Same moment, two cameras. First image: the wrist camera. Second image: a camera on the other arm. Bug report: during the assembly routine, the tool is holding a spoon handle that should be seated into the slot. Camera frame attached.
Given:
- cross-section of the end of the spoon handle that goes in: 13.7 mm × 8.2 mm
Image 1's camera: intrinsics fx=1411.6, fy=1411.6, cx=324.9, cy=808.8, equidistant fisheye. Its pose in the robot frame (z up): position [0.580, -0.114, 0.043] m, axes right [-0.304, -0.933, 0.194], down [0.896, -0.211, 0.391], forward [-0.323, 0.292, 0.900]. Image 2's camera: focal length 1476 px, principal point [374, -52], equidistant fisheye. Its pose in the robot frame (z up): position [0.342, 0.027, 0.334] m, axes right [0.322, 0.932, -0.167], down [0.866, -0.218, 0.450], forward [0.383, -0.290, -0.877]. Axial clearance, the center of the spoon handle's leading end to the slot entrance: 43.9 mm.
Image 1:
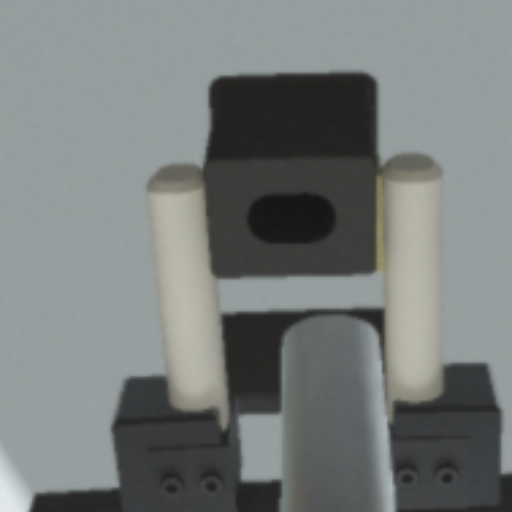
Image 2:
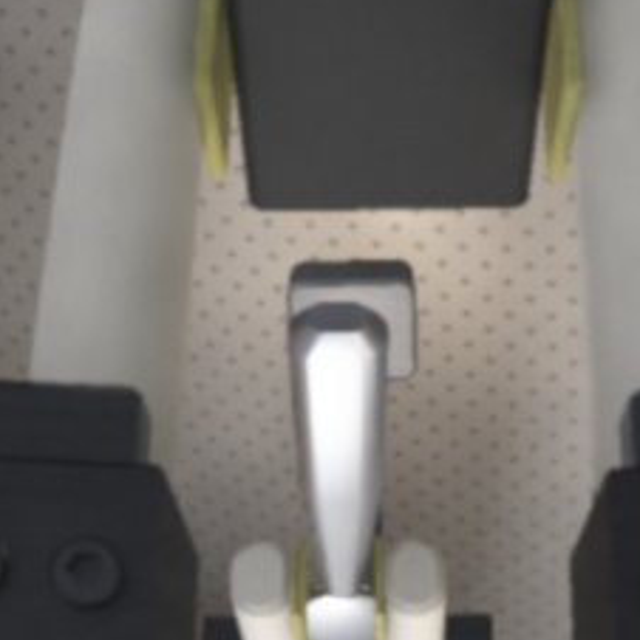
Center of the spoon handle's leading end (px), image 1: [330, 330]
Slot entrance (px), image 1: [291, 218]
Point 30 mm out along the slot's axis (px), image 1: [288, 303]
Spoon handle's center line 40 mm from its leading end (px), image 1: [337, 492]
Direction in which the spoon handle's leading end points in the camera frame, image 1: [-0.02, -0.76, 0.65]
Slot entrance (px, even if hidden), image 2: [387, 124]
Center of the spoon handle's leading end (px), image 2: [337, 317]
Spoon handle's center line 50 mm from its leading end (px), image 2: [340, 475]
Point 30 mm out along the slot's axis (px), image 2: [386, 279]
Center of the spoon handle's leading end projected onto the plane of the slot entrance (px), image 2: [328, 102]
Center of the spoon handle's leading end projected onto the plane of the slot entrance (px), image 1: [328, 201]
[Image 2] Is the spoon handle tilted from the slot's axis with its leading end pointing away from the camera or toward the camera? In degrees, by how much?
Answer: Toward, 1 degree
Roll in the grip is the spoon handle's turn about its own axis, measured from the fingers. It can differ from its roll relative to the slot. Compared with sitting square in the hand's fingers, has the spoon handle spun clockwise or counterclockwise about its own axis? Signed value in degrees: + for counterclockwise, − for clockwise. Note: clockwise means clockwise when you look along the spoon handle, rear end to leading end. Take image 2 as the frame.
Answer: 0
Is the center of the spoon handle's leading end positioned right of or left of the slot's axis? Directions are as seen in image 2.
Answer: Left
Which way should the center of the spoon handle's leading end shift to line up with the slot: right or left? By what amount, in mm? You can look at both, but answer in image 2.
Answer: Right, 6.3 mm
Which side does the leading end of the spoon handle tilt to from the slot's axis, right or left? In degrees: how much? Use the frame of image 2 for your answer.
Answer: Right, 1 degree
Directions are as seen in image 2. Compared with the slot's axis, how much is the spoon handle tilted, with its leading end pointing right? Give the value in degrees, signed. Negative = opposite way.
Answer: 1
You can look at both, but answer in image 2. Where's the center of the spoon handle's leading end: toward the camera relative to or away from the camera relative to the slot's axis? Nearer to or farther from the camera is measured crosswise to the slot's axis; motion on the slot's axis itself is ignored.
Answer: Away
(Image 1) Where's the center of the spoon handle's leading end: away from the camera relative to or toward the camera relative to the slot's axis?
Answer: Toward
